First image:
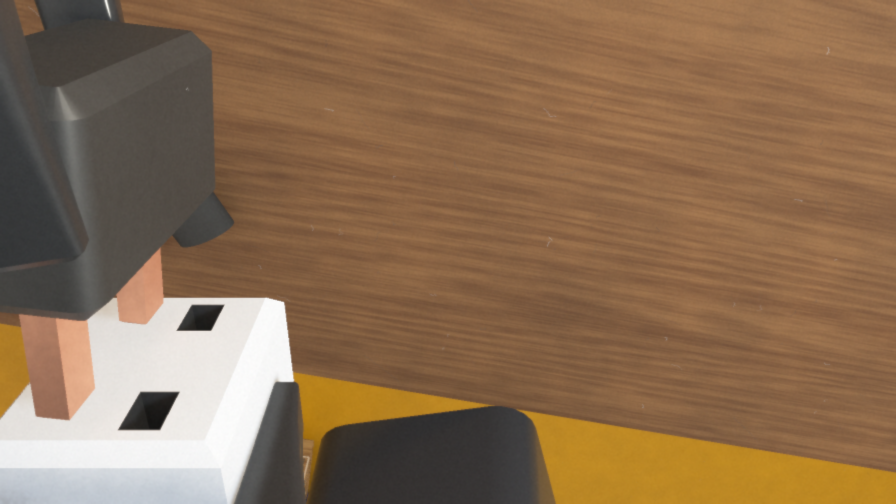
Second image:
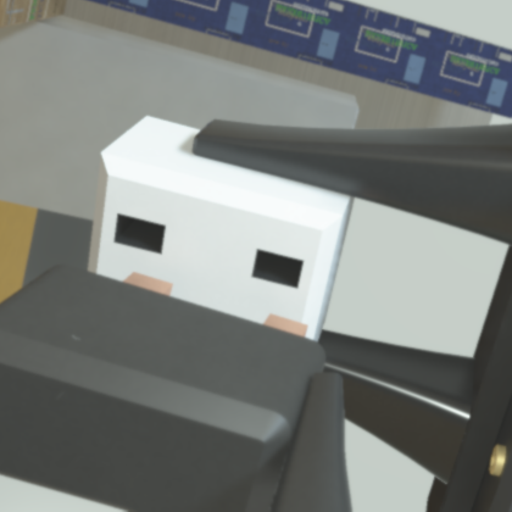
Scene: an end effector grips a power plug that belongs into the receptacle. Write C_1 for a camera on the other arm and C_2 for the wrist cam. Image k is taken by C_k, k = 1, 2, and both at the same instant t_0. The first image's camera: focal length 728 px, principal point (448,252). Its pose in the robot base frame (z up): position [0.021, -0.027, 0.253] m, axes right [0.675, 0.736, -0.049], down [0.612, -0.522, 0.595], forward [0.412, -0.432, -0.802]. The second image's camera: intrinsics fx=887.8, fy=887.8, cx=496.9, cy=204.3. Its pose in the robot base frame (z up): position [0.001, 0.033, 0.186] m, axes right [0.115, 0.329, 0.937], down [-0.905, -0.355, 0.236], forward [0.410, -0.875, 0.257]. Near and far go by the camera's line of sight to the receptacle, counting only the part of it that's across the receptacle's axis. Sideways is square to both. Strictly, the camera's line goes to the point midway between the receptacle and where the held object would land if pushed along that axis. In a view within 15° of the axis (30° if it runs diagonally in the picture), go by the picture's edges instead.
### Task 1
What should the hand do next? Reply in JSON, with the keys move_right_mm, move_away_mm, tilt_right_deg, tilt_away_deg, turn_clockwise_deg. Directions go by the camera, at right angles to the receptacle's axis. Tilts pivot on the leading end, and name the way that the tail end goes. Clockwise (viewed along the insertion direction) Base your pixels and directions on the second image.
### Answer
{"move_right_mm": -6.2, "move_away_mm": -5.7, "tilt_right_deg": 4, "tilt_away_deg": 5, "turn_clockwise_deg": -2}
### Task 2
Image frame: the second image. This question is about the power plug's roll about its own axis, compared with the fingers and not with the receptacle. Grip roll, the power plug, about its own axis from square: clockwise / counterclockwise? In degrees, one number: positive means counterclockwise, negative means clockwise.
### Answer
-16
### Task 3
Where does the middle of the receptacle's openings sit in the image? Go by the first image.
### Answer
(177,359)
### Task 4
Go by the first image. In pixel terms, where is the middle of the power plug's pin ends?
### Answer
(108,355)
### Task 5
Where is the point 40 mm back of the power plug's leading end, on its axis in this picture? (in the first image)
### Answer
(76,54)
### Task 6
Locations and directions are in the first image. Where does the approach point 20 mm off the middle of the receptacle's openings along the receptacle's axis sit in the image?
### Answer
(151,232)
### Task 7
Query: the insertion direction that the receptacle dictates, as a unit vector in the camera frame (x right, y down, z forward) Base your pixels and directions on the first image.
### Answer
[0.00, 0.89, 0.46]
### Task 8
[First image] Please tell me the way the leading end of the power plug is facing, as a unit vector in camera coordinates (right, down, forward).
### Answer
[-0.11, 0.90, 0.42]
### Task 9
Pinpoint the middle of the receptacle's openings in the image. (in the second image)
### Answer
(209,251)
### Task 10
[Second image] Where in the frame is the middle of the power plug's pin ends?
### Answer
(219,308)
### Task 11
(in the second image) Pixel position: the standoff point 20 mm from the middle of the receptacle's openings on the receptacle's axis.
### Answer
(164,315)
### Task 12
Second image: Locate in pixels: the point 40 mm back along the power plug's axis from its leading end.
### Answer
(108,444)
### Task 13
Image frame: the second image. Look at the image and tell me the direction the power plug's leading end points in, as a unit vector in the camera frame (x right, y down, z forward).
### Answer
[0.02, -0.28, 0.96]
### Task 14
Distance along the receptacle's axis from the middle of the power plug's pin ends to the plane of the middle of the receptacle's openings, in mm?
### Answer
4 mm
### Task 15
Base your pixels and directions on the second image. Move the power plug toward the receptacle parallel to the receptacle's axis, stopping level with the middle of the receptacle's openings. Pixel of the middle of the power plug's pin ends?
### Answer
(226,297)
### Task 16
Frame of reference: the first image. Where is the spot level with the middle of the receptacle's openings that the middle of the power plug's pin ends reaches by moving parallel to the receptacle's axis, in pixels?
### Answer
(114,376)
